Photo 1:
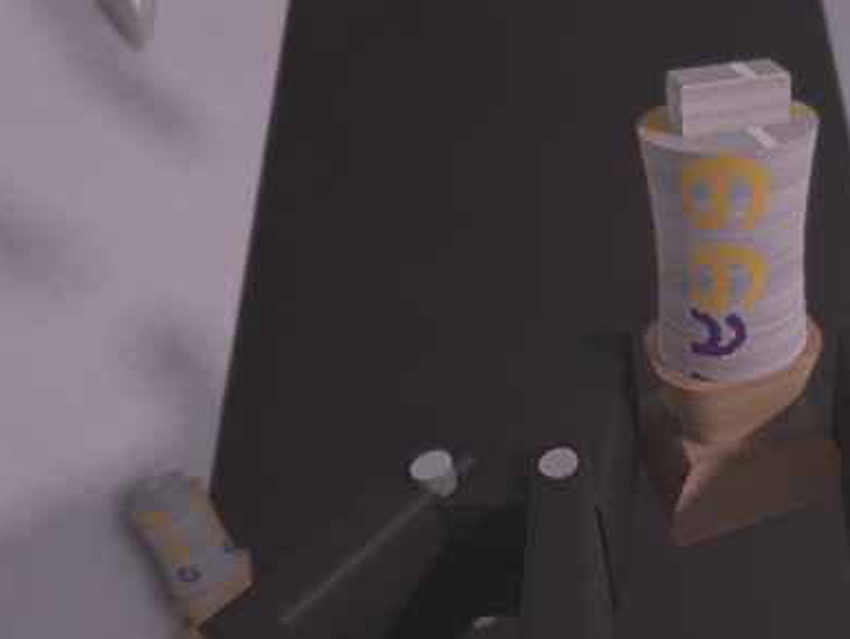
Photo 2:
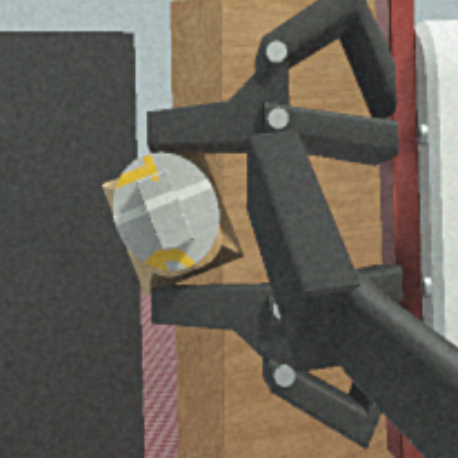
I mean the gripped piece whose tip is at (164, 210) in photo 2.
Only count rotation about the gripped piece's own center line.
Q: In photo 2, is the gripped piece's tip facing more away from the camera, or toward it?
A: Toward

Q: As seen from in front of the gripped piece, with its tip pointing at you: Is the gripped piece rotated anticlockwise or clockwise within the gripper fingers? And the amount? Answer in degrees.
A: Anticlockwise, 20°
